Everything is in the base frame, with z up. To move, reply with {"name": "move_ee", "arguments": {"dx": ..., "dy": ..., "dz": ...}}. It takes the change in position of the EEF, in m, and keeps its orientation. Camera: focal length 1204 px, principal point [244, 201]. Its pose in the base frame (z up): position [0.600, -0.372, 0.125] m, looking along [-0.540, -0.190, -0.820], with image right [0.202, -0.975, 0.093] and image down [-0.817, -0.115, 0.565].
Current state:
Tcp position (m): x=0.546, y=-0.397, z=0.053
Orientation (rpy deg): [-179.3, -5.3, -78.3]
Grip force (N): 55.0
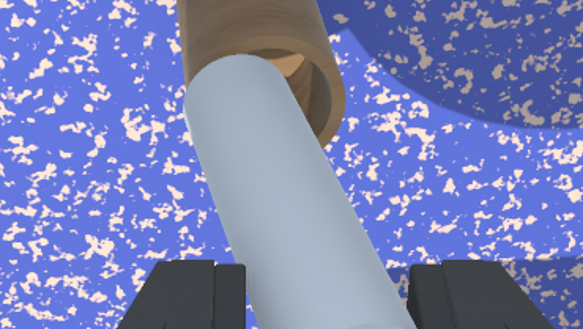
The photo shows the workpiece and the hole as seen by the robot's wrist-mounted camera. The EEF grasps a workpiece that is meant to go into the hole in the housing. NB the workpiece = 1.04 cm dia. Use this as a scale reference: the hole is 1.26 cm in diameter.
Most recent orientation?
[-179.3, -5.3, -78.3]
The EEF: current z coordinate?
0.053 m
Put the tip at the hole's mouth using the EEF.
{"name": "move_ee", "arguments": {"dx": 0.000, "dy": -0.003, "dz": -0.001}}
